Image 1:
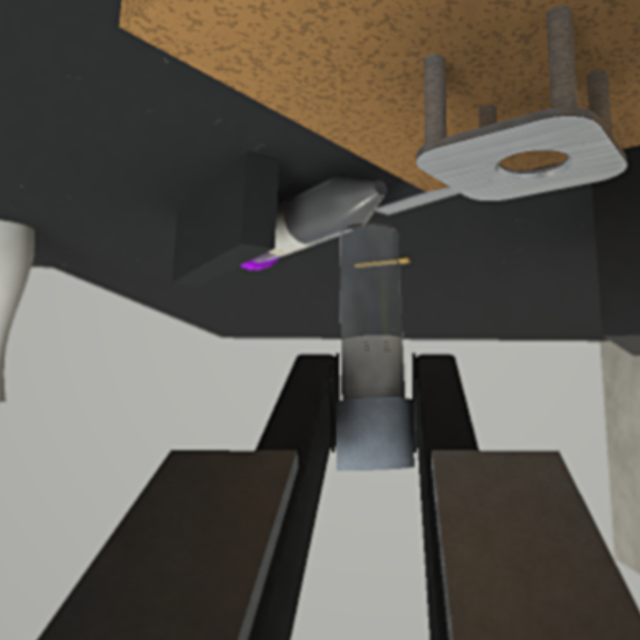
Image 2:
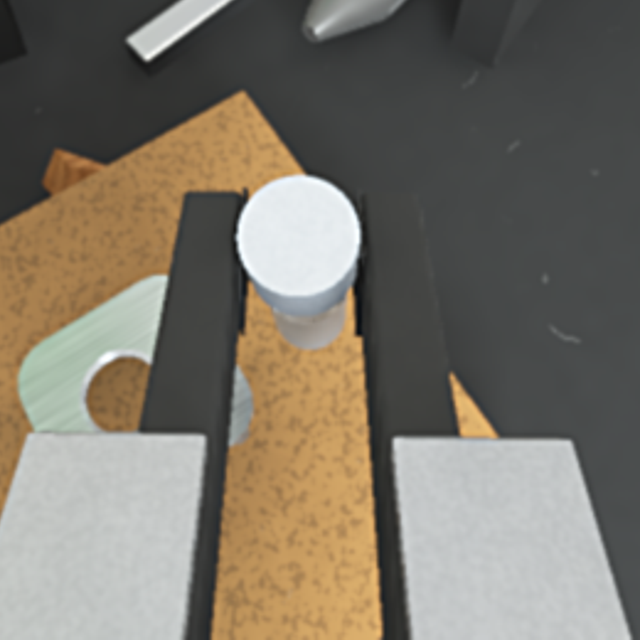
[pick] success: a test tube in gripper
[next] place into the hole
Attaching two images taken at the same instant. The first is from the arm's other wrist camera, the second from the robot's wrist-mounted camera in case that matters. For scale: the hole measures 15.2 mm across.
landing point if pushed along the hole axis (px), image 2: [309, 330]
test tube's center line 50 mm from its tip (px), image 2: [299, 244]
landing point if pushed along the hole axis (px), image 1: [369, 185]
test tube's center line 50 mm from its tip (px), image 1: [375, 444]
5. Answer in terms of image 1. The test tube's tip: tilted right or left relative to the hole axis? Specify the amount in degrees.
left, 3°
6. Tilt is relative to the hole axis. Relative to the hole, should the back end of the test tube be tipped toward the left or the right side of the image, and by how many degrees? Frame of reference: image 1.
Toward the left side, 3 degrees
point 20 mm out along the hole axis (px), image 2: [103, 368]
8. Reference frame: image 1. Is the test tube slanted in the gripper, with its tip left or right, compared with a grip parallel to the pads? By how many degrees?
left, 2°
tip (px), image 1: [368, 232]
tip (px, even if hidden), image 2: [310, 312]
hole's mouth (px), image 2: [122, 392]
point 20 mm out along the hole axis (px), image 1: [537, 251]
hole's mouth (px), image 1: [533, 165]
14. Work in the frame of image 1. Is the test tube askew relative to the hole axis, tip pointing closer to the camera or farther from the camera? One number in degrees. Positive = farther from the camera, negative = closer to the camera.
5
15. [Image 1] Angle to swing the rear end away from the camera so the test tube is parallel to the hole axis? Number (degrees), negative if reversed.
5
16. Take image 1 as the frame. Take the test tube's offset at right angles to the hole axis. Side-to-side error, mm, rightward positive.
-38.9 mm
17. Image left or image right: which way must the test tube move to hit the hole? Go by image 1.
Image right
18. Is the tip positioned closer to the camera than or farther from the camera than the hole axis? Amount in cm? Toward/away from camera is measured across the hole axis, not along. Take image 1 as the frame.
farther, 0.93 cm
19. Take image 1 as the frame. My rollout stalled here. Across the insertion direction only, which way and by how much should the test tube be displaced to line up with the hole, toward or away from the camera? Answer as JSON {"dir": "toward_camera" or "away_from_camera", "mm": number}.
{"dir": "toward_camera", "mm": 9.3}
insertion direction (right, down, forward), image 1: [0.00, -0.98, 0.19]
